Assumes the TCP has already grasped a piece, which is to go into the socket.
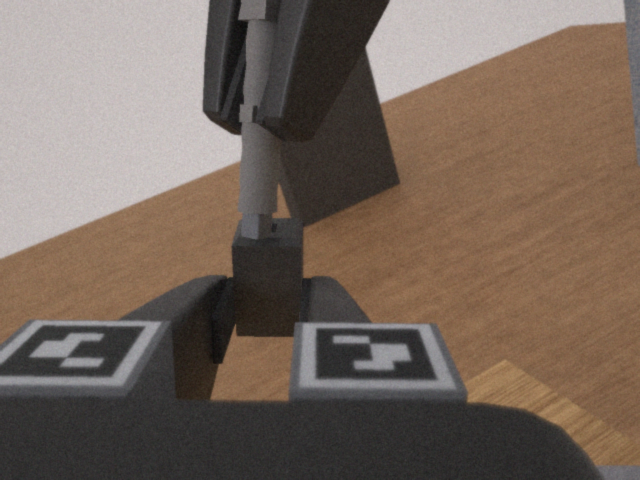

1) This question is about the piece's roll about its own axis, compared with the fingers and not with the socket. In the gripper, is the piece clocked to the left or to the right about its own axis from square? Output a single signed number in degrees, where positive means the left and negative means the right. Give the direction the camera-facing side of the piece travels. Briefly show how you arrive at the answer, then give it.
Across its tip, its midline runs from (247, 234) to (265, 238)
Square in the fingers, that would run from (247, 234) to (265, 238)
So it's rolled about 0°
So: 0
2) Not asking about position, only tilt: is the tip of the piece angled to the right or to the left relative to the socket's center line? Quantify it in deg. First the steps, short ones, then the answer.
Tip at (256, 236)
30 mm back along its center line: (265, 76)
If it were straight, that would be at (250, 78)
The difference has a component of 15.4 px to the right
At about 5.67 px/mm, that's 15.4 / 5.67 = 2.7 mm
Its back end leans asin(2.7 / 30) = 5° that way, so its tip points to the left
So: Left, 5°
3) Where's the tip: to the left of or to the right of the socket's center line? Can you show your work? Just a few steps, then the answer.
Tip at (256, 236), socket at (265, 227)
Gap along the axis ≈ 1.5 mm
Pushed straight in, it lands at (256, 243)
Its miss has a component of 9.4 px to the left
Scale that way ≈ 5.04 px/mm
Offset = 9.4 / 5.04 = 1.9 mm
So: Left
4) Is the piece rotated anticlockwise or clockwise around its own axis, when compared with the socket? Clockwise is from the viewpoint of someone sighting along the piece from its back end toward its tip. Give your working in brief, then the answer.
Across its tip, its midline runs from (247, 234) to (265, 238)
Matched to the socket, that would run from (244, 235) to (267, 237)
So it's rolled about 34° clockwise
So: Clockwise
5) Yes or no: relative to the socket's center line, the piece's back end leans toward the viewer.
No
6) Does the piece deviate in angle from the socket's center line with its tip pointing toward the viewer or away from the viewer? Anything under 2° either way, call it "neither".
Toward
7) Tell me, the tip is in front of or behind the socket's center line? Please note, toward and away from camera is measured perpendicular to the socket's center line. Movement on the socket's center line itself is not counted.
In front
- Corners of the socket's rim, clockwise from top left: (255, 223), (277, 223), (275, 232), (253, 232)
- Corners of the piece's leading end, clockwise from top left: (240, 235), (254, 233), (272, 237), (257, 240)
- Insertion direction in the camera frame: [-0.01, 0.90, 0.43]
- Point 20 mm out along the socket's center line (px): (262, 132)
